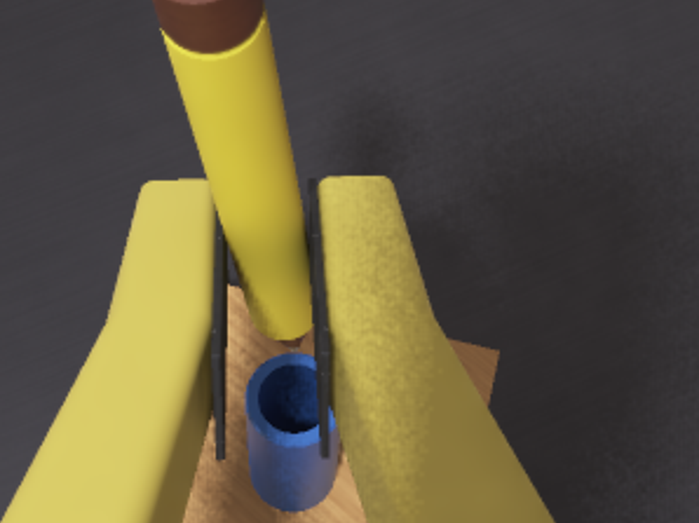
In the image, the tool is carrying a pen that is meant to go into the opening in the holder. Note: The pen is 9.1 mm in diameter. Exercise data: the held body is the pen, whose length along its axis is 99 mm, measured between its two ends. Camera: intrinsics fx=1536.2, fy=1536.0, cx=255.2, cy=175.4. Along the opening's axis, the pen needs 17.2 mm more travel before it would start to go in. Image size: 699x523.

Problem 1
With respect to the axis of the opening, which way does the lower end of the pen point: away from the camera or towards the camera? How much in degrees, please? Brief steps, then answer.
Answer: If it were straight, the pen would be seen about 21° from end-on
It's seen about 19° from end-on
Its tail end leans 21 - 19 = 2° towards the camera, so its lower end points away from the camera
Answer: Away, 2 degrees

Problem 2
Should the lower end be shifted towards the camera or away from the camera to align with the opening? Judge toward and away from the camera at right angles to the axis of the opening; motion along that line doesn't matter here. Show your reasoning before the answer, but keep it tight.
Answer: Lower end at (294, 349), opening at (294, 398)
Gap along the axis ≈ 17.2 mm
Pushed straight in, it lands at (294, 390)
Its miss has a component of 8.0 px away from the camera
Scale that way ≈ 6.5 px/mm
Offset = 8.0 / 6.5 = 1.2 mm
Answer: Towards

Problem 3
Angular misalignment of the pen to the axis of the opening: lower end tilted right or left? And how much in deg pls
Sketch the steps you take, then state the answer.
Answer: Lower end at (294, 349)
50 mm back along its center line: (258, 200)
If it were straight, that would be at (297, 185)
The difference has a component of 39.2 px left
At about 9.25 px/mm, that's 39.2 / 9.25 = 4.2 mm
Its tail end leans asin(4.2 / 50) = 5° that way, so its lower end points right
Answer: Right, 5 degrees

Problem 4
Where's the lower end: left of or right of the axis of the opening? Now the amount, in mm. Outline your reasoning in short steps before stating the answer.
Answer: Lower end at (294, 349), opening at (294, 398)
Gap along the axis ≈ 17.2 mm
Pushed straight in, it lands at (294, 390)
Its miss has a component of 0.4 px left
Scale that way ≈ 6.8 px/mm
Offset = 0.4 / 6.8 = 0.1 mm
Answer: Left, 0.1 mm

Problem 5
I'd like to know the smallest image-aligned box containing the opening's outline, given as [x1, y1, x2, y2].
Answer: [258, 364, 330, 433]

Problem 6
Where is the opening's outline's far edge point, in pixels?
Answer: (294, 364)

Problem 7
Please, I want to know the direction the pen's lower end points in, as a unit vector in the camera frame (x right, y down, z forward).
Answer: [0.10, 0.42, 0.90]

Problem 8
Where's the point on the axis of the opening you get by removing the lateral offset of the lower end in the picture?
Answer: (295, 357)
